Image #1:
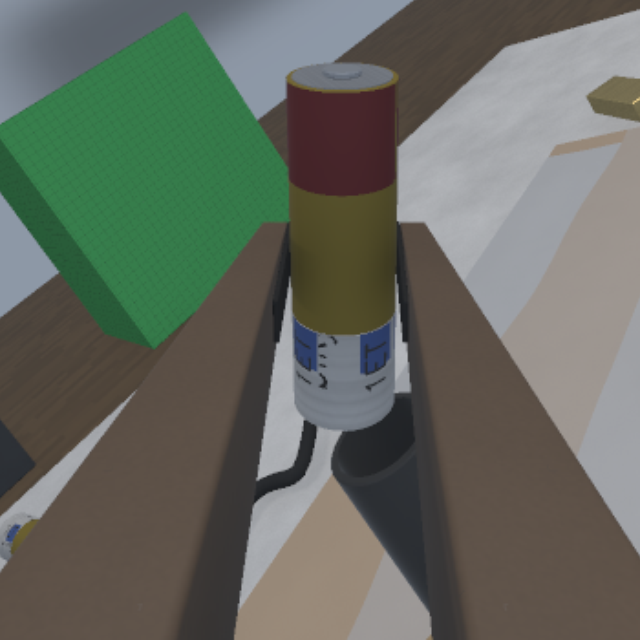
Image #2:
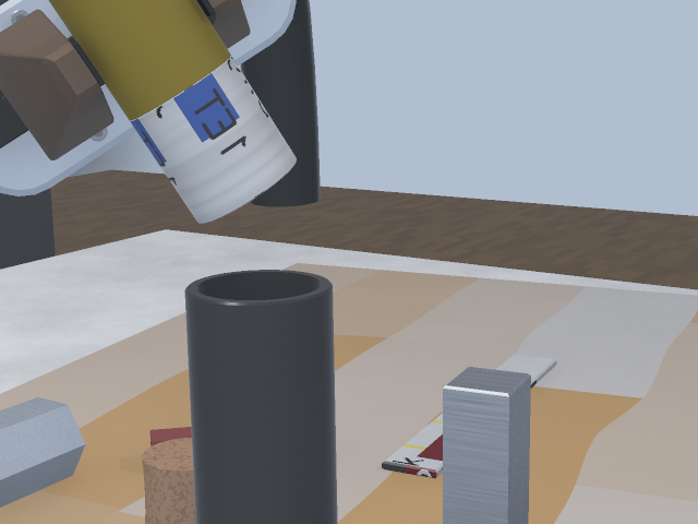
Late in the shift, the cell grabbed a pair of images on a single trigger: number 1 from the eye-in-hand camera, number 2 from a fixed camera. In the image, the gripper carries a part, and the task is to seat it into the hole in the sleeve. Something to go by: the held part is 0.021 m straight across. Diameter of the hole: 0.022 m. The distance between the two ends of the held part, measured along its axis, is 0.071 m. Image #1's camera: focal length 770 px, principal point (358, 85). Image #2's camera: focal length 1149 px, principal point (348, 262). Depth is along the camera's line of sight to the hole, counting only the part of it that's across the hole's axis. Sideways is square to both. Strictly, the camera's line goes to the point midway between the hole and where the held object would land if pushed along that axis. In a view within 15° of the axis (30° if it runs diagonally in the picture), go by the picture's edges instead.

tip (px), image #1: (344, 397)
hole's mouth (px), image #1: (380, 435)
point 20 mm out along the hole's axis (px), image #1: (333, 366)
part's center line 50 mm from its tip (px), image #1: (343, 175)
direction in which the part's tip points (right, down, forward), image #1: [0.00, 0.96, 0.27]
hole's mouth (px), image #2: (259, 285)
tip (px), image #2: (247, 191)
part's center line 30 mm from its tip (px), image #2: (153, 46)
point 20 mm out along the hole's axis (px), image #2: (255, 172)
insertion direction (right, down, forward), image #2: [0.02, 0.98, 0.21]
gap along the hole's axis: 15.8 mm
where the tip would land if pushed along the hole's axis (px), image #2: (251, 278)
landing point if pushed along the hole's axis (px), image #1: (382, 453)

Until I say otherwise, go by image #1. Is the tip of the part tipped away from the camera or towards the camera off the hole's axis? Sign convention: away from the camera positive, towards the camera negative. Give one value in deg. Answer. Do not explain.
14

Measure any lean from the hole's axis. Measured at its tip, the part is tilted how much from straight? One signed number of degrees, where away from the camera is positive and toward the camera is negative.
+14°

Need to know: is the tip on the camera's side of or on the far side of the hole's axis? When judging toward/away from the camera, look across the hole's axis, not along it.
camera's side

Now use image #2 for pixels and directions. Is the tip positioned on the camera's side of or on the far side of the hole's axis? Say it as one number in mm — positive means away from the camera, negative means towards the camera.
5.9
